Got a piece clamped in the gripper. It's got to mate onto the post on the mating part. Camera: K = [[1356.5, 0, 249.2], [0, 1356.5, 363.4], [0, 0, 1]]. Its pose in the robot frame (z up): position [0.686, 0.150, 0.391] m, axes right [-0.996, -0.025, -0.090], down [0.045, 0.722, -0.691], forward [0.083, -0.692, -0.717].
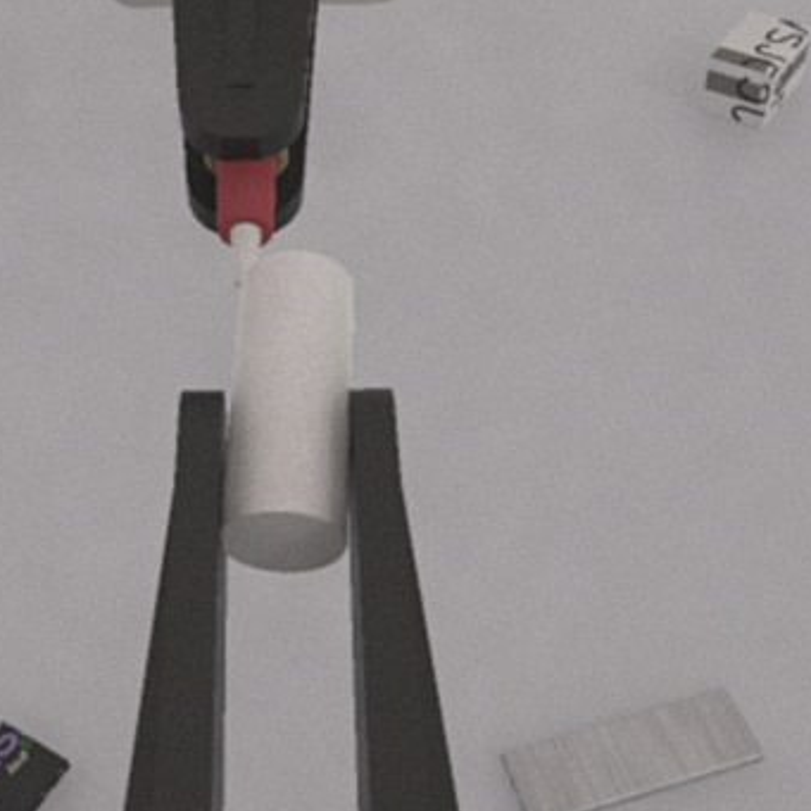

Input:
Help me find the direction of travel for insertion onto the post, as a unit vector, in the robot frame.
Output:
[0.00, -0.98, 0.20]

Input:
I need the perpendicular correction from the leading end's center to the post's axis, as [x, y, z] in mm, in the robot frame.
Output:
[6.6, -1.9, -9.1]

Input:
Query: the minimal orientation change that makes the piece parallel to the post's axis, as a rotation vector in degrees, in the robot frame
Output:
[-4, 1, 3]

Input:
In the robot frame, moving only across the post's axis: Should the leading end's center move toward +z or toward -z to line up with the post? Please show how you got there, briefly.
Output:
Move to the right ≈ -5.9 mm, along [-1.00, -0.02, -0.08]
Move away from the viewer ≈ 9.8 mm, along [0.08, -0.20, -0.98]
z: -5.9 × -0.08 + 9.8 × -0.98 = -9.1 mm
Final answer: -z

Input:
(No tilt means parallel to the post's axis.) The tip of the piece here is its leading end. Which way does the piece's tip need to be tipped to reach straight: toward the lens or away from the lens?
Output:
Toward the lens, by 4°.

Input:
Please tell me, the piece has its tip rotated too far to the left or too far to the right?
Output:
Too far to the right.

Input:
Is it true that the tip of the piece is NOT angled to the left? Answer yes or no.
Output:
yes

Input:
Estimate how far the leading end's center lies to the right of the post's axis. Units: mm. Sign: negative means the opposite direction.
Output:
5.9

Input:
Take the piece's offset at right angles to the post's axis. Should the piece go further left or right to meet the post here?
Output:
left

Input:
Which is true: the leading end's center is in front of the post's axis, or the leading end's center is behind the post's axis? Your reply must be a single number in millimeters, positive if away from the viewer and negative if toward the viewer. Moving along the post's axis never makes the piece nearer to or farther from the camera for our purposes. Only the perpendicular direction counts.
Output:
-9.8

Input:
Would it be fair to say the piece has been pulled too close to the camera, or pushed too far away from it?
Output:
pulled

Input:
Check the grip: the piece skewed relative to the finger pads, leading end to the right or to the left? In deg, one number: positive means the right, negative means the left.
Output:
3
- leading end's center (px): (297, 285)
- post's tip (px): (245, 284)
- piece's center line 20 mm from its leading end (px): (288, 441)
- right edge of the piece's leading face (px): (353, 287)
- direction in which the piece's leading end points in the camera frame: [0.07, -0.81, 0.58]
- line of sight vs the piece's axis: 51°
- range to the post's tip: 15.9 cm
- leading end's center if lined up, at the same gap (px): (244, 335)
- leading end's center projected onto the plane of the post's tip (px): (296, 232)
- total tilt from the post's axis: 5°
